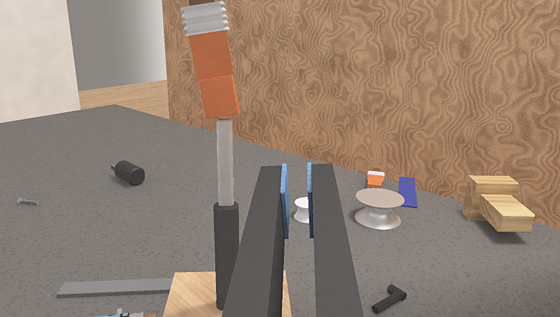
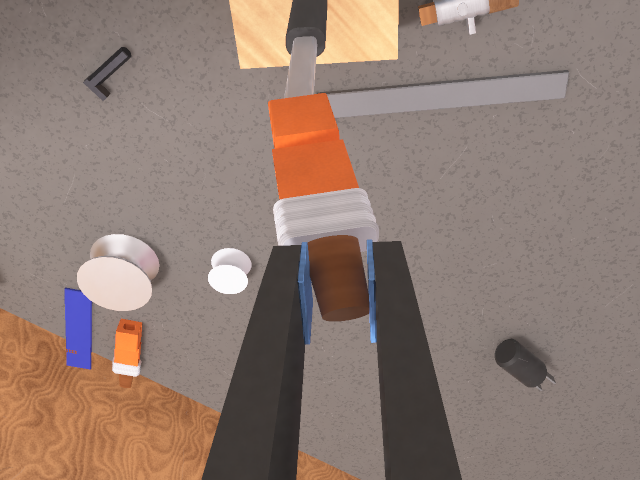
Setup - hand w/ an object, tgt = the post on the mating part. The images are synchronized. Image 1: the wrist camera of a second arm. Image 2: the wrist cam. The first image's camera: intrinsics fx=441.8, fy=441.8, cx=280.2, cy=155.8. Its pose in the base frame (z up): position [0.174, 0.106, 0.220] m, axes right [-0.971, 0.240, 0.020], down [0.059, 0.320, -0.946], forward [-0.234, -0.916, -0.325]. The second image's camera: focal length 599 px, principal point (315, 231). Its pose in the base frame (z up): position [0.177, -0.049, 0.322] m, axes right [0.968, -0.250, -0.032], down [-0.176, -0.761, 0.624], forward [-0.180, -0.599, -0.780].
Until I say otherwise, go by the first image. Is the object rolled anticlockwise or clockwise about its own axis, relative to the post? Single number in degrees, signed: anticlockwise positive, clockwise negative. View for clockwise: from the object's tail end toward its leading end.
0
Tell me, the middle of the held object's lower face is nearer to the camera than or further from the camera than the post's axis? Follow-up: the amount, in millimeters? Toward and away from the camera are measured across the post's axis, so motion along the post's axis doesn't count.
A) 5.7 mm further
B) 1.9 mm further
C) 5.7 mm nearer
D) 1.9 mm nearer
B
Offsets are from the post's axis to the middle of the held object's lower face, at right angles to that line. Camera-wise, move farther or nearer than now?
Nearer
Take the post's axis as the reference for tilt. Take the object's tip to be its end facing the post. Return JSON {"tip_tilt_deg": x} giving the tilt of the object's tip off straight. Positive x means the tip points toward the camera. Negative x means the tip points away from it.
{"tip_tilt_deg": 3}
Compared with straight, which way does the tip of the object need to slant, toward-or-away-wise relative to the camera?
Away from the camera
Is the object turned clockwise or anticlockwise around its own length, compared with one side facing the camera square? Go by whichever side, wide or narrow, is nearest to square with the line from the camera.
clockwise
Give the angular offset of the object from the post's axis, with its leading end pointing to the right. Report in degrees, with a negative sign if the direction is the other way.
10
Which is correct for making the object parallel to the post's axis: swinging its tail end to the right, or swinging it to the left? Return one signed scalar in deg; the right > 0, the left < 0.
10
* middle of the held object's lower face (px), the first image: (223, 114)
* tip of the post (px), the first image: (224, 119)
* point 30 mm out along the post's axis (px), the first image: (223, 62)
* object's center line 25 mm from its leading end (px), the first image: (214, 67)
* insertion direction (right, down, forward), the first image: [-0.02, 0.95, 0.32]
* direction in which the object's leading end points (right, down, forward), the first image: [0.15, 0.94, 0.29]
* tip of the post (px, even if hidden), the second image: (297, 108)
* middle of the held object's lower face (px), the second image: (299, 117)
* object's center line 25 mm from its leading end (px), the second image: (310, 164)
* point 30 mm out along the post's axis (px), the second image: (291, 162)
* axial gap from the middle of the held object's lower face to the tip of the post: 2.3 mm
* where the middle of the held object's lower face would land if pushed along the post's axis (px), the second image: (299, 114)
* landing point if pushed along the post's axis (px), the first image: (223, 118)
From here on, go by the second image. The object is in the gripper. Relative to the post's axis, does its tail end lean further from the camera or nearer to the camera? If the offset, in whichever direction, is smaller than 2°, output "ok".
ok
